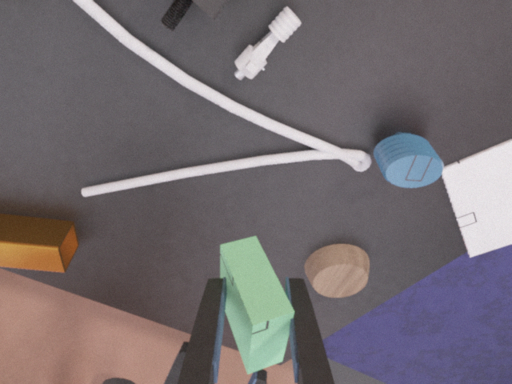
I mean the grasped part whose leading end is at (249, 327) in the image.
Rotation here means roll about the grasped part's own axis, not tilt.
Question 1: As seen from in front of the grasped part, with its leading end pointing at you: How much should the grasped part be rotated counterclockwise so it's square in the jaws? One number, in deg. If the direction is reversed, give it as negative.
+21.3
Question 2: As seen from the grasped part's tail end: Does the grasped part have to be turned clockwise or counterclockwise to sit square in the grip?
Clockwise
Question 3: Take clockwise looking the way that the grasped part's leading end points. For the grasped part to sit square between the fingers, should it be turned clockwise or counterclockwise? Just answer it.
Clockwise
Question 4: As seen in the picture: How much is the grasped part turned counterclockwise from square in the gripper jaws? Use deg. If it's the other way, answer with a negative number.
+21.3
